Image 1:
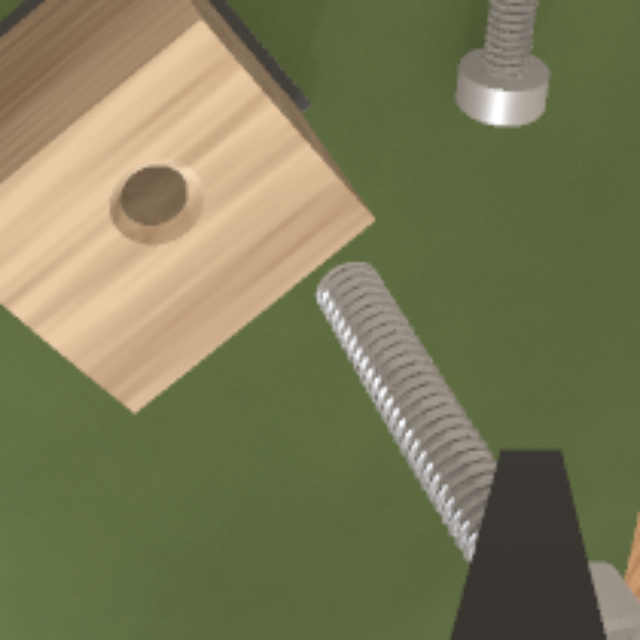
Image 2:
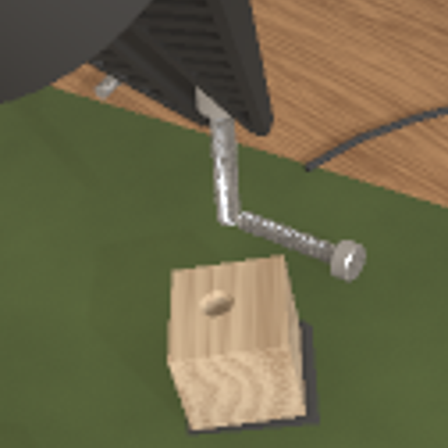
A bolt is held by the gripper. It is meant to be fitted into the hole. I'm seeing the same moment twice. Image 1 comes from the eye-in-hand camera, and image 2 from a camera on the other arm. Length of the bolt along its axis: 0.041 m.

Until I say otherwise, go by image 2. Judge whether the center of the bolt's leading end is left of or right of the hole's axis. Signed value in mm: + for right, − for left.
8.6

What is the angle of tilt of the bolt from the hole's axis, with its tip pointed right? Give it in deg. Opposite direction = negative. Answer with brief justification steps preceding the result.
Tip at [228, 218]
30 mm back along its center line: [222, 123]
If it were straight, that would be at [205, 121]
The difference has a component of 16.0 px right
At about 4.23 px/mm, that's 16.0 / 4.23 = 3.8 mm
Its rear end leans asin(3.8 / 30) = 7° that way, so its tip points left
Answer: -7

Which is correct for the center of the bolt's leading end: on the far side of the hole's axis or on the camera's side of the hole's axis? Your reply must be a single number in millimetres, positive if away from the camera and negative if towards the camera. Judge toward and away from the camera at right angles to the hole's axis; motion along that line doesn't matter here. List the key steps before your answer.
Image 2: tip at [228, 218], hole at [216, 303]
Image 1: tip at [346, 285], hole at [157, 203]
Let g be the gap along the axis, d the offset away from image 2's camera, and s the offset to the right in image 2
s ≈ 8.6 mm
In image 2 it looks 19.5 mm out along the axis: 0.74 g + 0.68 d - 0.01 s = 19.5
In image 1 it looks 12.9 mm out along the axis: 0.56 g - 0.4 d + 0.73 s = 12.9
Solving: g = 18.2 mm, d = 9.0 mm
Answer: 9.0

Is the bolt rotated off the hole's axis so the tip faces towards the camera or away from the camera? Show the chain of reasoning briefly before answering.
Tip at [228, 218]
30 mm back along its center line: [222, 123]
If it were straight, that would be at [205, 121]
The difference has a component of 5.4 px towards the camera
At about 2.36 px/mm, that's 5.4 / 2.36 = 2.3 mm
Its rear end leans asin(2.3 / 30) = 4° that way, so its tip points away from the camera
Answer: away
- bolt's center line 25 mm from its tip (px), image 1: [476, 501]
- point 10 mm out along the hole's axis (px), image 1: [183, 260]
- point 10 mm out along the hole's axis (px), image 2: [208, 274]
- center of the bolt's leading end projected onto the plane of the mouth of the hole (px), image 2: [242, 272]
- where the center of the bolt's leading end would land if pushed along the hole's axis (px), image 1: [280, 180]
